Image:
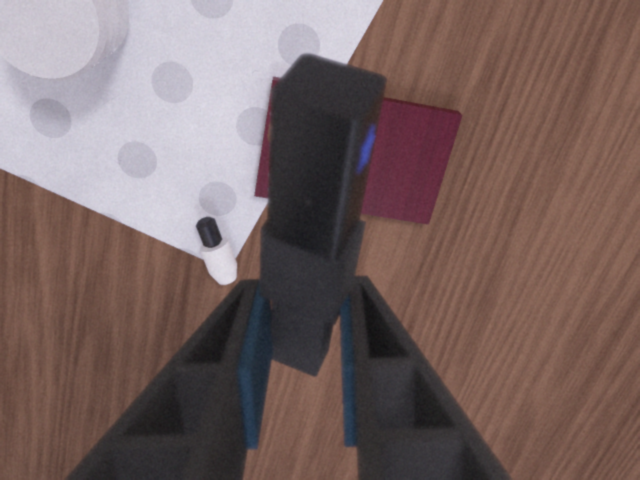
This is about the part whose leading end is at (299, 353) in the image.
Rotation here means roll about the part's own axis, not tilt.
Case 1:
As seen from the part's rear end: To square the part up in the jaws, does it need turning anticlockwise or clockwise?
anticlockwise
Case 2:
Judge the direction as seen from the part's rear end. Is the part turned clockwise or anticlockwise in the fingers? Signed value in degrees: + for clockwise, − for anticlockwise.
22
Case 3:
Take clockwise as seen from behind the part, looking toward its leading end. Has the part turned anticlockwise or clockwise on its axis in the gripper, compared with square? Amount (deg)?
22° clockwise
